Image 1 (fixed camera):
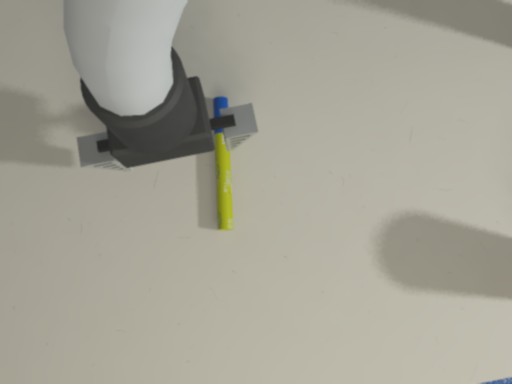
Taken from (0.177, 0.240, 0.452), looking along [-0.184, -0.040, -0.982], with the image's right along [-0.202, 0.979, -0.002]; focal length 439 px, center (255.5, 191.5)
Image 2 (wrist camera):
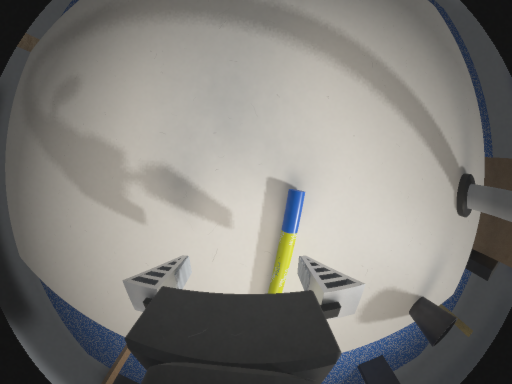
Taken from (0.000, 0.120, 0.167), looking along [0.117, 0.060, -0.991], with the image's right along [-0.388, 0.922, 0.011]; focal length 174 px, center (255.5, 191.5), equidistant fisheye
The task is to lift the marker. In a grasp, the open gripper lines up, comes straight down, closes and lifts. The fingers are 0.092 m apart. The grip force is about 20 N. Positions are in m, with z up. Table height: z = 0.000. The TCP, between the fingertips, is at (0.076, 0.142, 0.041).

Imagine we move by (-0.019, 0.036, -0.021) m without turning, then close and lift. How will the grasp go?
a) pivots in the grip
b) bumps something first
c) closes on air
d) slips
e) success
c

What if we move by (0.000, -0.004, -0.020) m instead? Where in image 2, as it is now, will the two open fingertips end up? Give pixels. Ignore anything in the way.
(193, 252) and (289, 253)

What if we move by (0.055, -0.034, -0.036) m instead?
(164, 271) and (240, 277)

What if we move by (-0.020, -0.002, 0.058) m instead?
(163, 286) and (335, 286)

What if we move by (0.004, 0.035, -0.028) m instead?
(230, 266) and (318, 262)
